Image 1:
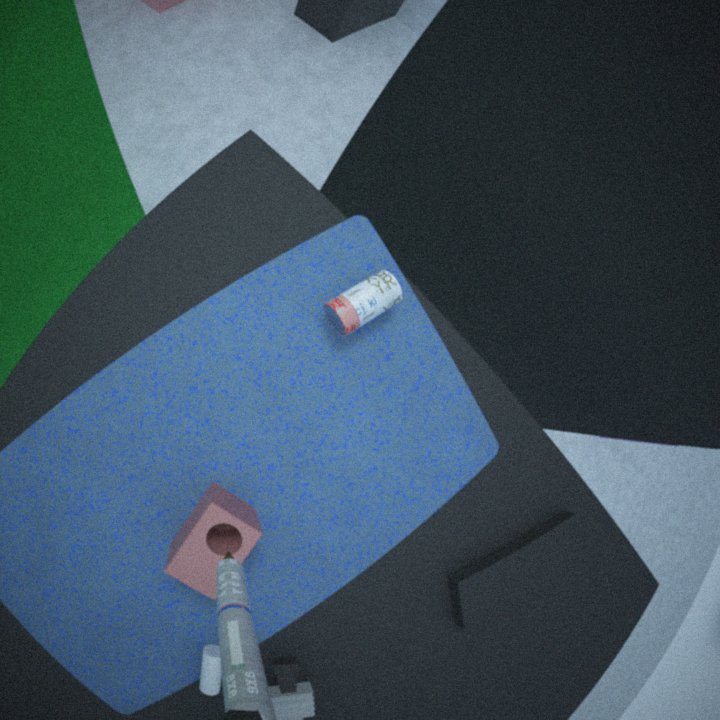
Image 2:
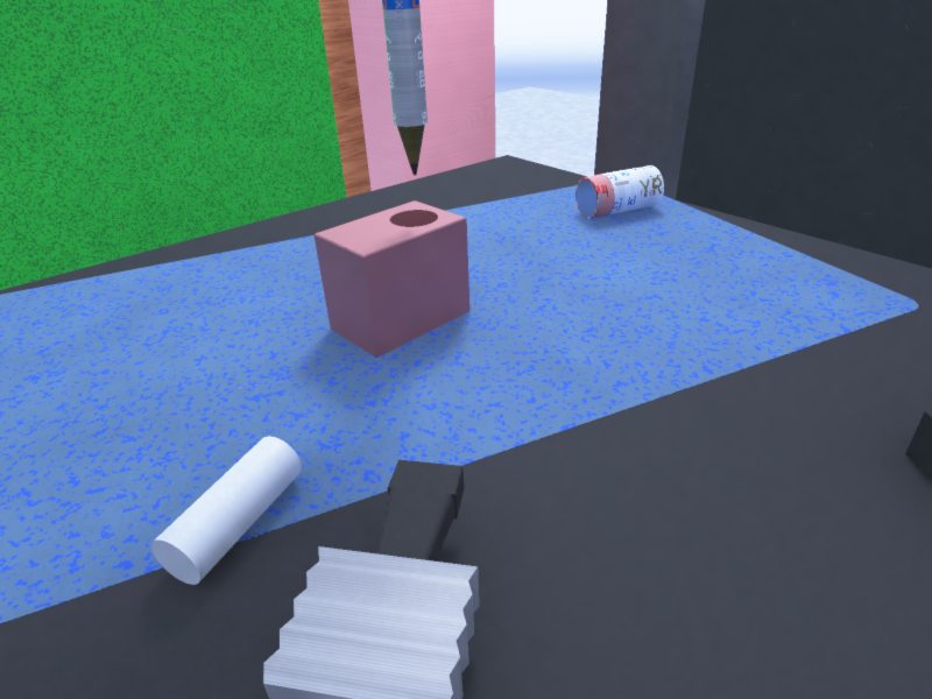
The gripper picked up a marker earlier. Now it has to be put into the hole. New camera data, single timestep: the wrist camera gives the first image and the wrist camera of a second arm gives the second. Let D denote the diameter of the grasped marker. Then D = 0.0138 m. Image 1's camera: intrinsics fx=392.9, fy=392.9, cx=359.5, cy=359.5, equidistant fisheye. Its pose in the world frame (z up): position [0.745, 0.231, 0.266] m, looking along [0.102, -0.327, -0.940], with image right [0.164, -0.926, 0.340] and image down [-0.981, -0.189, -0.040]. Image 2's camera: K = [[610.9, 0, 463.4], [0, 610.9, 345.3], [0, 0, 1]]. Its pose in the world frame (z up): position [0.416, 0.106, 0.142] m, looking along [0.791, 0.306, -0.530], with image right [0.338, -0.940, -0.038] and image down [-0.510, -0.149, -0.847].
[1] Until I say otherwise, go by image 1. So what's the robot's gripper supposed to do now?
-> It's lined up and straight, so slide it straight in.
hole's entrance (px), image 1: [224, 539]
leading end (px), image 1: [228, 552]
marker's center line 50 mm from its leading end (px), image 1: [233, 601]
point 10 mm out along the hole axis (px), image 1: [224, 546]
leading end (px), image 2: [414, 174]
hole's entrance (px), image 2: [413, 218]
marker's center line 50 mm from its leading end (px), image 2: [404, 44]
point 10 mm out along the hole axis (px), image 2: [412, 196]
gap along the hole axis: 19.1 mm
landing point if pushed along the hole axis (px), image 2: [418, 217]
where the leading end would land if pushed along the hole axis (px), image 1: [227, 539]
